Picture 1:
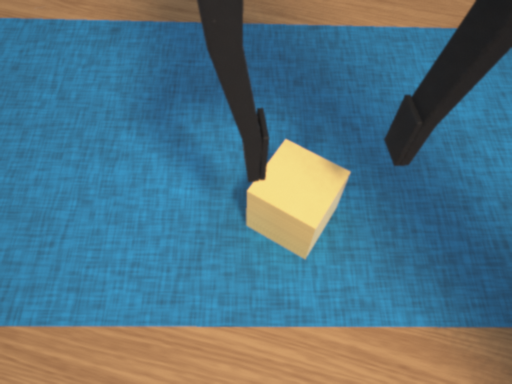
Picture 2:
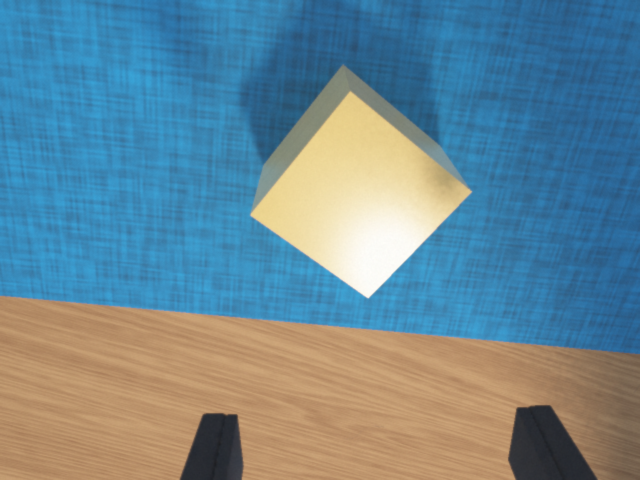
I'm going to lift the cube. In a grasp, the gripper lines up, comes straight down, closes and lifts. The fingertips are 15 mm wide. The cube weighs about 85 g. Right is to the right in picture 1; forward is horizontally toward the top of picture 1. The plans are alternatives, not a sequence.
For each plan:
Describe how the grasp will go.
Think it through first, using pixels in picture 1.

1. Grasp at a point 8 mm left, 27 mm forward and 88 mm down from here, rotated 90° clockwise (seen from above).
Open fingertips: [280, 166] and [296, 242]
Their height above the table: 19 mm
Way in: a finger hits the cube at [314, 225].
Answer: A finger hits the cube on the way in.

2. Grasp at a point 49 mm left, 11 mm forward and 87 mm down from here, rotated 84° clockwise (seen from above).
Open fingertips: [214, 186] and [233, 266]
Their height above the table: 20 mm
Way in: clear.
Between the pads: nothing. They close 9 mm to the side of it.
Answer: The fingers miss it, and close on air.

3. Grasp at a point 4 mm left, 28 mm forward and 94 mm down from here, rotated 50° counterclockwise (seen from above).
Open fingertips: [270, 240] and [312, 175]
Their height above the table: 13 mm
Way in: clear.
The fingers overlap it by 32 mm from their tips.
Width at the pads: 45 mm
Once gripped, the pads press on it head-on.
Weight: about 85 g
Center of mass: [295, 200], 1 mm horizontally from the middle of where it's gripped
The pads can hold that.
Answer: It's held firmly, and lifts cleanly.

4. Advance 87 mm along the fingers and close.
Open fingertips: [256, 246] and [347, 235]
Their height above the table: 20 mm
Way in: clear.
The fingers overlap it by 25 mm from their tips.
They meet a corner or a slope.
That's too steep for friction to hold.
Answer: It slips out as the fingers close.

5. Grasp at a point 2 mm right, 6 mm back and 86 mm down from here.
Open fingertips: [260, 254] and [352, 243]
Their height above the table: 22 mm
Way in: clear.
The fingers overlap it by 24 mm from their tips.
They meet a corner or a slope.
That's too steep for friction to hold.
Answer: It slips out as the fingers close.
